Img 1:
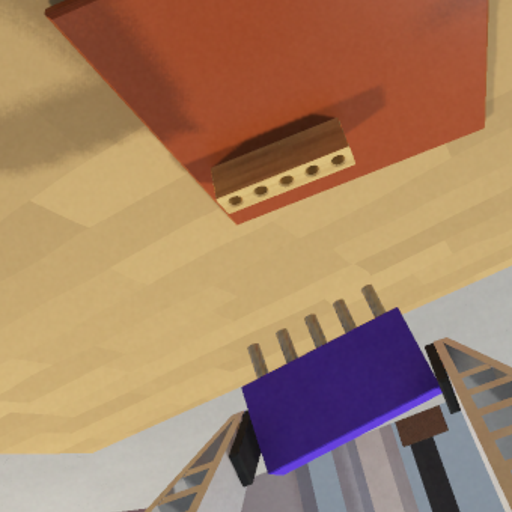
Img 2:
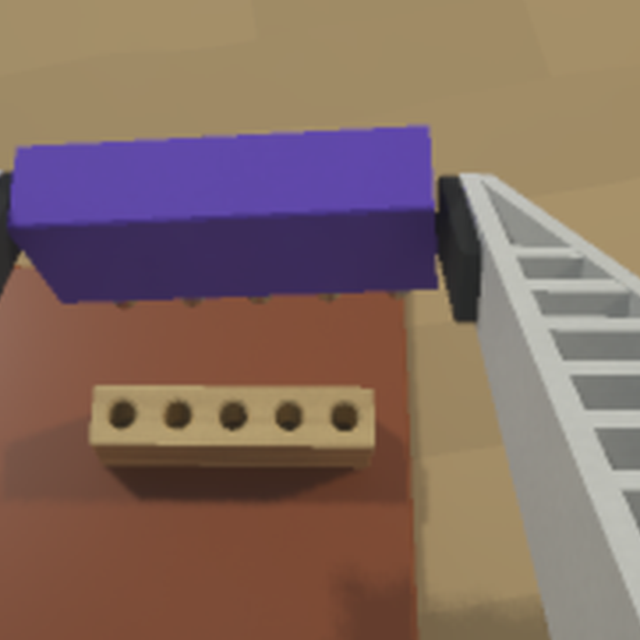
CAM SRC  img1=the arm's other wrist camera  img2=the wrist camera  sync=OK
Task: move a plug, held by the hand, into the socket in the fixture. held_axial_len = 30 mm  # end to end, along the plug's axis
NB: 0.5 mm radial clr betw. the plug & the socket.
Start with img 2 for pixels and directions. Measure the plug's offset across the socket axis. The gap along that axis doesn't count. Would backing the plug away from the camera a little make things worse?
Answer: Yes
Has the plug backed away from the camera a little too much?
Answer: Yes
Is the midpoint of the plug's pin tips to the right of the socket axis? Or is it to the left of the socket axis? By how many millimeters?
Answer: right, 5 mm
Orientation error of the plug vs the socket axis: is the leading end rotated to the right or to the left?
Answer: right
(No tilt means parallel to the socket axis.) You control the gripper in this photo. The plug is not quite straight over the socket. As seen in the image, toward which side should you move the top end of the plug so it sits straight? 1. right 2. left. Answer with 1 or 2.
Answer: 1
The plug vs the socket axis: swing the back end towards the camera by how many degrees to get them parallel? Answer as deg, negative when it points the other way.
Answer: 0.7
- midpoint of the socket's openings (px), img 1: x=286, y=181
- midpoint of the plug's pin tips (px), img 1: x=309, y=317
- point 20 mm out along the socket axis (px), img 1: x=303, y=238
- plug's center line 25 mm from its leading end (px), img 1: x=350, y=412
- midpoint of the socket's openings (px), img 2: x=233, y=415
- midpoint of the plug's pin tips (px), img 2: x=260, y=291
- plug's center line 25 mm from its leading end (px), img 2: x=225, y=197
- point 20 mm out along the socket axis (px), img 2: x=228, y=371
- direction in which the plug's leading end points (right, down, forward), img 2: [0.12, 0.50, 0.86]
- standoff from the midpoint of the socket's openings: 40 mm
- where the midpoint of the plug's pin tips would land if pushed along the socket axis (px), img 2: x=263, y=396
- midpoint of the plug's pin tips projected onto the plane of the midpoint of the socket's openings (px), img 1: x=276, y=192
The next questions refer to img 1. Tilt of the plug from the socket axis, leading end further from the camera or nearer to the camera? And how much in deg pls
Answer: further, 1.3 deg
